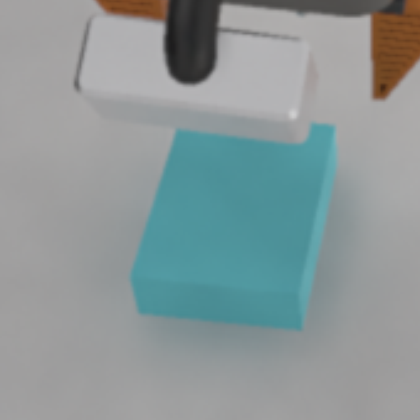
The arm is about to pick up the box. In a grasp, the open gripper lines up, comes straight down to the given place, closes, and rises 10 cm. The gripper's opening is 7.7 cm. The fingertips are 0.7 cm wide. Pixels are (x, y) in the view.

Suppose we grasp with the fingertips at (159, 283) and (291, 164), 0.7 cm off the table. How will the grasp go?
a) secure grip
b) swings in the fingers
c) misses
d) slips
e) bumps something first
e
